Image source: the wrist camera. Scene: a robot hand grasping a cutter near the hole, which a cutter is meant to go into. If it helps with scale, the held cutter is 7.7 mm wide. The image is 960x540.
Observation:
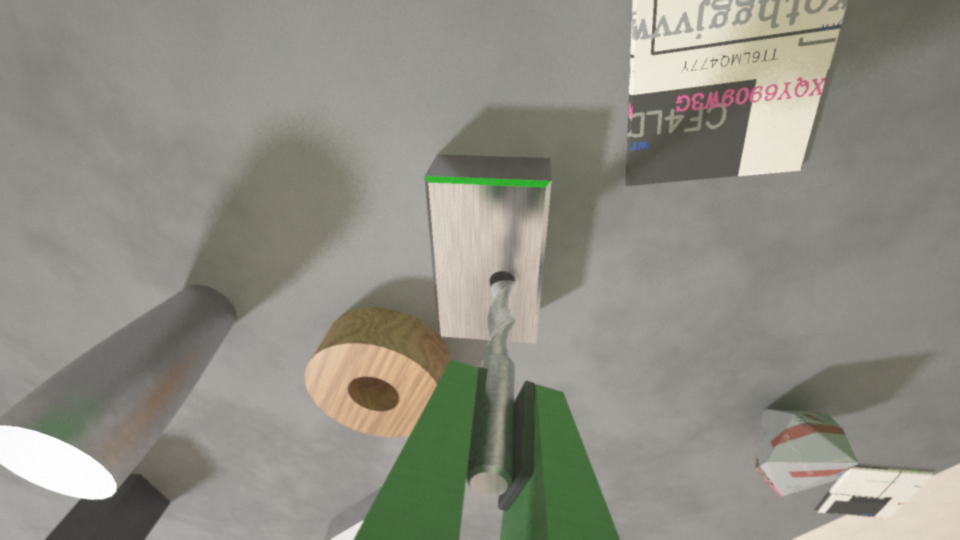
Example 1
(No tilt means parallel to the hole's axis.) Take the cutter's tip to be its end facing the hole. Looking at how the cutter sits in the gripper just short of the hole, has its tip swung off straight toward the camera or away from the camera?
Its tip has swung 7° away from the camera.

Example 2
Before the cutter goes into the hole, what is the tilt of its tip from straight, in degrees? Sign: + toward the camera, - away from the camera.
-7°

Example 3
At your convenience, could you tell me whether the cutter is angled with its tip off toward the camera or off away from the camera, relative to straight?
Away

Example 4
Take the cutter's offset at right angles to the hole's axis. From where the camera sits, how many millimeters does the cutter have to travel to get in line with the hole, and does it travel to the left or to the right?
1 mm, to the left
